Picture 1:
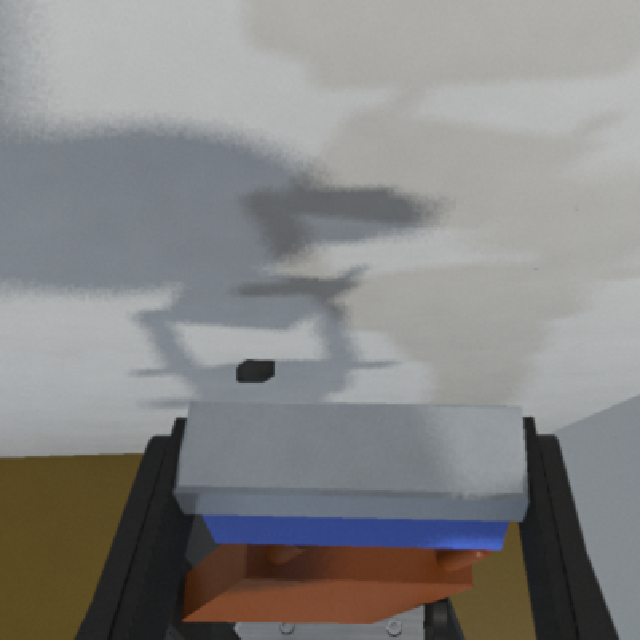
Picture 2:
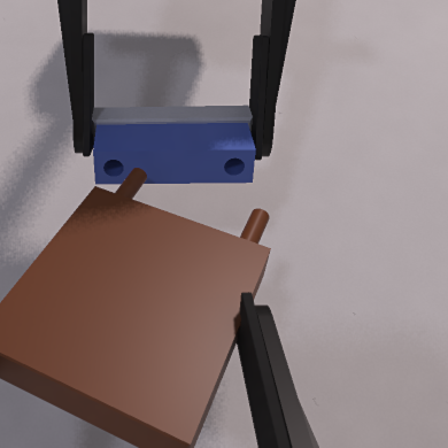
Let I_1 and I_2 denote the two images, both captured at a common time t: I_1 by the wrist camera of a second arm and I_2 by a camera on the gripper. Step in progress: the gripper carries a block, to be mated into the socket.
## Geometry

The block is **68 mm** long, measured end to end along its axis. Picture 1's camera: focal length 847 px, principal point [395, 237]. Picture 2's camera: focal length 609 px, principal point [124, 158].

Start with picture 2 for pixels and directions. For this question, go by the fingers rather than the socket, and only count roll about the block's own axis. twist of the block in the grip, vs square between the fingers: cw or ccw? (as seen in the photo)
cw

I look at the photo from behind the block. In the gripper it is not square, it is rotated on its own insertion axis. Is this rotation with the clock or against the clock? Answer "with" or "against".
with

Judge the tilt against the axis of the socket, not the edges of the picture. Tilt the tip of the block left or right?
Left

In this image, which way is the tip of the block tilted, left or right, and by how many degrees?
Right, 25 degrees

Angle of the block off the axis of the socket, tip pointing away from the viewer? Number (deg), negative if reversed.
-2

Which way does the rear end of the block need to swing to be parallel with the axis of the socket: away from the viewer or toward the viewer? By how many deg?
2 degrees toward

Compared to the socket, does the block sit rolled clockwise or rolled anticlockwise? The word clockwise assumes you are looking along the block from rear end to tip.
clockwise

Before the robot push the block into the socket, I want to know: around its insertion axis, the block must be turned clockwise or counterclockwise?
Counterclockwise

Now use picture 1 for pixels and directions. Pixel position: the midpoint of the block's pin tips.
[397, 539]

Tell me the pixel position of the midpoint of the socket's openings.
[359, 511]

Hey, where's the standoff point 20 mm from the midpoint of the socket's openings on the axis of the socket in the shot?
[364, 551]

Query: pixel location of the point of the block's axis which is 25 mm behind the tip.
[346, 566]

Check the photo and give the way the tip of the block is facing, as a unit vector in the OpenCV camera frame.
[0.41, -0.49, -0.77]

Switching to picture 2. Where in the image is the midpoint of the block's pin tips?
[198, 193]

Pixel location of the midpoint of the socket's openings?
[173, 167]

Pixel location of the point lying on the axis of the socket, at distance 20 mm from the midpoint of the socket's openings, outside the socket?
[176, 208]

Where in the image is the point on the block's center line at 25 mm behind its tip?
[162, 254]

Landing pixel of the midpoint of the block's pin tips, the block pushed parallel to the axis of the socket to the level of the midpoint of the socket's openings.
[195, 167]

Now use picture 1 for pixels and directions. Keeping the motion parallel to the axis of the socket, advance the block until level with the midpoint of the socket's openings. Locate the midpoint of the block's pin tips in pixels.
[396, 512]

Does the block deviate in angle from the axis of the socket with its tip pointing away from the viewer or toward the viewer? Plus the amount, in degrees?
8 degrees toward

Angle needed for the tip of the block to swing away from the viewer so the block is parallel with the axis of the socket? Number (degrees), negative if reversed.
8
